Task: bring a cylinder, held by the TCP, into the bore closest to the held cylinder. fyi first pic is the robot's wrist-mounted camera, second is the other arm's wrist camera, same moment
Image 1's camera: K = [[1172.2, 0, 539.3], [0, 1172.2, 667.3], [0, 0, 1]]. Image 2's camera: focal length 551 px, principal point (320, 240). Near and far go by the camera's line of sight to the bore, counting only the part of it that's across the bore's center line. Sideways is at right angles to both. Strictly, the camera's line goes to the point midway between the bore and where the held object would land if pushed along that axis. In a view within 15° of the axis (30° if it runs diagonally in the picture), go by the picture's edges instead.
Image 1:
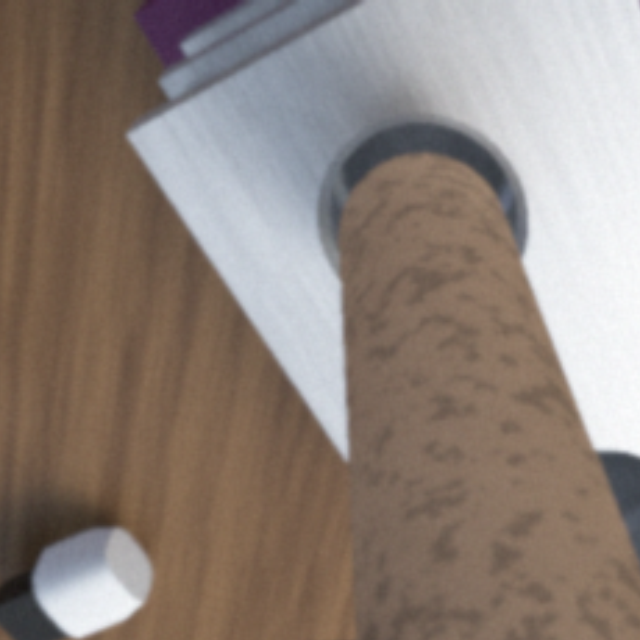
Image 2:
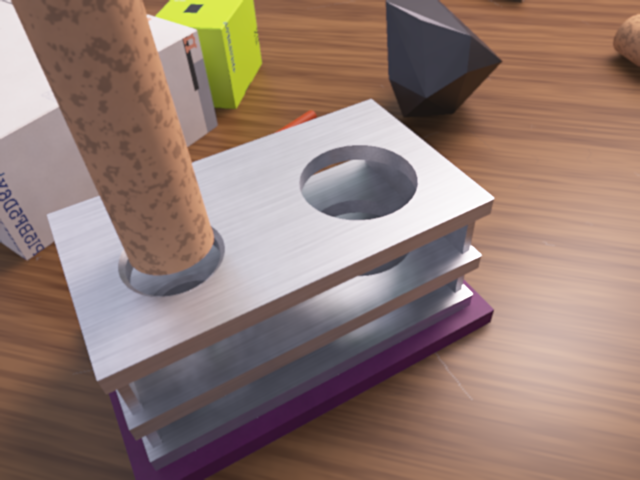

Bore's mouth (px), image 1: (424, 225)
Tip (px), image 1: (424, 242)
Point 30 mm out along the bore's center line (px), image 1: (423, 318)
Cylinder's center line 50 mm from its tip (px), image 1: (458, 403)
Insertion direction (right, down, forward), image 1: [-0.07, -0.66, 0.75]
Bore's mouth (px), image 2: (171, 255)
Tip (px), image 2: (171, 245)
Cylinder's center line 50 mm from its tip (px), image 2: (106, 72)
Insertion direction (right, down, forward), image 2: [0.05, 0.70, 0.71]
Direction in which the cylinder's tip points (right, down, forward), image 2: [0.10, 0.75, 0.65]
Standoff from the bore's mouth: 0.41 cm
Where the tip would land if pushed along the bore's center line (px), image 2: (174, 255)
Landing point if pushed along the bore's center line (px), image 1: (424, 231)

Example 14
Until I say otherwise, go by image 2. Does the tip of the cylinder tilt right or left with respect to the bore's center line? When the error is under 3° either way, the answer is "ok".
ok

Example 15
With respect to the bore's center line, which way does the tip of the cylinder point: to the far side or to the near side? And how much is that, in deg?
Near side, 5°
